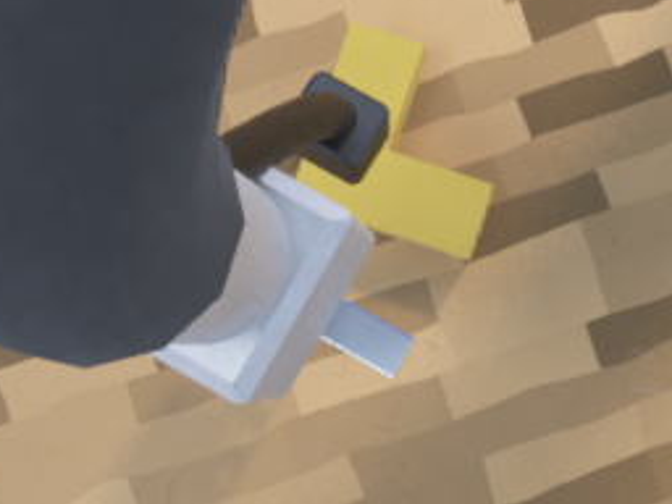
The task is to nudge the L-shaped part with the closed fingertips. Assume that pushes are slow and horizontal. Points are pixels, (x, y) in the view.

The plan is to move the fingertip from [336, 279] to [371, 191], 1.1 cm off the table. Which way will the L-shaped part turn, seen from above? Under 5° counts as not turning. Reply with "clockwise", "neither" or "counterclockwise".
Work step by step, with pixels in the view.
In the view, it goes mostly up.
The center of mass is at [385, 155].
The push's line passes through the center of mass.
Pushing up, through the center of mass, slides it with almost no turn.
Answer: neither
